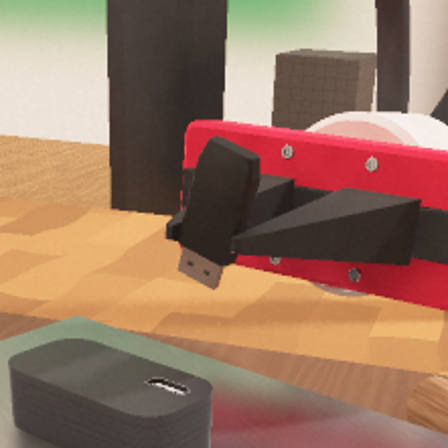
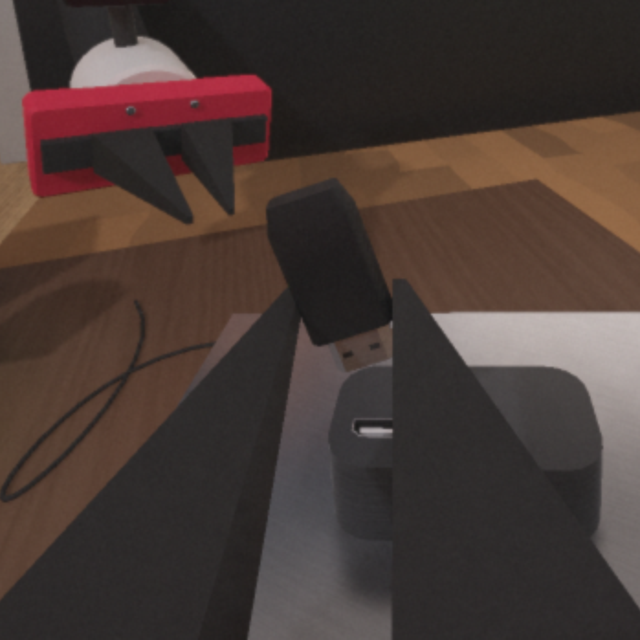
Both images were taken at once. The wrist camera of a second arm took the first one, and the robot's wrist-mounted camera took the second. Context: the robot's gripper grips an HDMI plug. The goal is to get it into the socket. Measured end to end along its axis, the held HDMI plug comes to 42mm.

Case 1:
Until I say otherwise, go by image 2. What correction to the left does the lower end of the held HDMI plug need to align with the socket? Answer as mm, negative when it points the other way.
-2
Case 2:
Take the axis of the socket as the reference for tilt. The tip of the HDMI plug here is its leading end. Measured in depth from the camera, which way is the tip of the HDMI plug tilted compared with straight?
Toward the camera
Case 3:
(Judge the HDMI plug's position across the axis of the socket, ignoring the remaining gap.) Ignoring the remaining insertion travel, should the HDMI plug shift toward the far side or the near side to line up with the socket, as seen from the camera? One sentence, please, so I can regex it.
It should shift toward the far side.
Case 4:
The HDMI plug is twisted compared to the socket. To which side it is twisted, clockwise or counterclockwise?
Counterclockwise
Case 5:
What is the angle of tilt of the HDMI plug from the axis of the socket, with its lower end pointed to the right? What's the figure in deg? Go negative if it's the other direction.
16
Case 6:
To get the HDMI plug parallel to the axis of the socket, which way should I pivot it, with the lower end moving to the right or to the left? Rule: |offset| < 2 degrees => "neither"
Left
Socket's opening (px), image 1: (169, 385)
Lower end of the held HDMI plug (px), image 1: (198, 278)
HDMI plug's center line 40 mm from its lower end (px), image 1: (233, 153)
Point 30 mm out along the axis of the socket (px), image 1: (170, 293)
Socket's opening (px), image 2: (381, 428)
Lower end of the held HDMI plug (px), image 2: (368, 360)
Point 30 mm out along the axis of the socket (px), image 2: (374, 325)
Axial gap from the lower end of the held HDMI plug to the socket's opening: 31 mm
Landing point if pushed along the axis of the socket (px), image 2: (376, 476)
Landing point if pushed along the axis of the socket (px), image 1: (196, 372)
